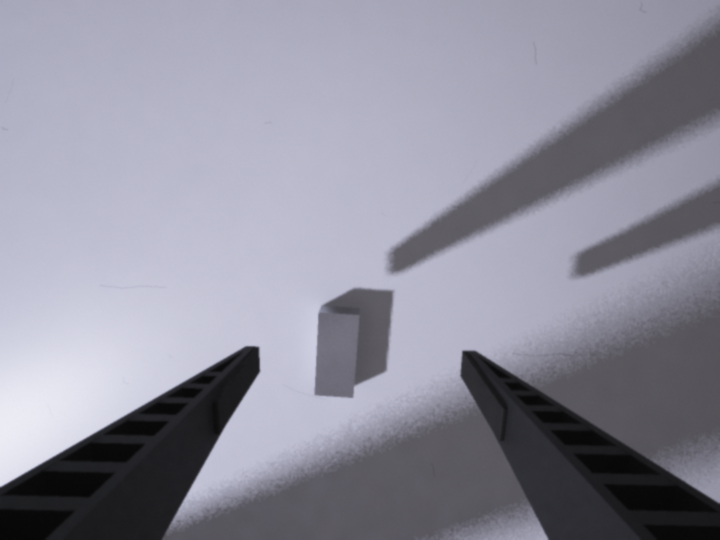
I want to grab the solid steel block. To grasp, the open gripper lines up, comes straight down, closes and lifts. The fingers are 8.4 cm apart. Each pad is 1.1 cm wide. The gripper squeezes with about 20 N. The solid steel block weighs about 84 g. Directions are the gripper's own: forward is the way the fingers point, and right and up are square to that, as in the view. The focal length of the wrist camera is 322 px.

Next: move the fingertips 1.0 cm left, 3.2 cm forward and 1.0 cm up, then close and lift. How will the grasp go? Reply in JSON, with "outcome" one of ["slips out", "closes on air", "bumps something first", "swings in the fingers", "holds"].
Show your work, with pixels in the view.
Open fingertips: [259, 312] and [423, 315]
Their height above the table: 0.7 cm
Way in: clear.
The fingers overlap it by 0.4 cm from their tips.
Width at the pads: 2.0 cm
Once gripped, the pads press on it head-on.
Weight: about 84 g
Center of mass: [337, 351], 2.0 cm horizontally from the middle of where it's gripped
The pads can hold that.
Answer: {"outcome": "holds"}

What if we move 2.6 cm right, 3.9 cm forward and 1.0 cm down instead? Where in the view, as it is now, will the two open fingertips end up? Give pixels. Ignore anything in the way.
[331, 344] and [486, 347]

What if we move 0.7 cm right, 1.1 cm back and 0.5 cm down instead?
[270, 384] and [487, 388]
